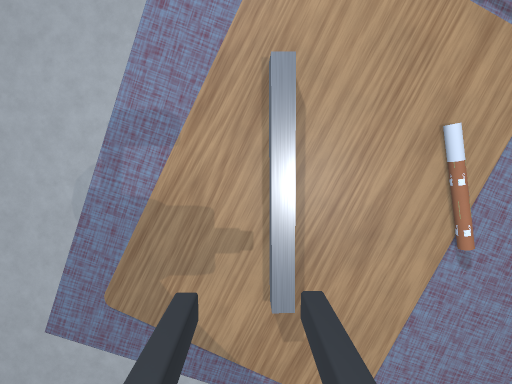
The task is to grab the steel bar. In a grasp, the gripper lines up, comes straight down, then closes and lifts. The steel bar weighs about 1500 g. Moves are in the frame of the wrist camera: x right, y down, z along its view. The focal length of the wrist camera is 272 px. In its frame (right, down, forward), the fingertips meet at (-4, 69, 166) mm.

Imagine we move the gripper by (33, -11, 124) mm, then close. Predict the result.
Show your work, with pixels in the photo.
Open fingertips: (254, 247) and (312, 246)
Their height above the table: 21 mm
Way in: clear.
The fingers overlap it by 9 mm from their tips.
Width at the pads: 24 mm
Once gripped, the pads press on it head-on.
Weight: about 1500 g
Center of mass: (281, 187), 63 mm horizontally from the middle of where it's gripped
That's more twist than the pads can resist.
Answer: It swings in the fingers, since they grip too far from its center of mass.

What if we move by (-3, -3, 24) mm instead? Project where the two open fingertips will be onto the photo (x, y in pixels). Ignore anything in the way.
(202, 288) and (290, 287)

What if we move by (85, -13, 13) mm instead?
(333, 278) and (426, 277)

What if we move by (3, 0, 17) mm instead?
(208, 295) and (300, 294)

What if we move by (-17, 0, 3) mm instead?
(172, 304) and (272, 303)
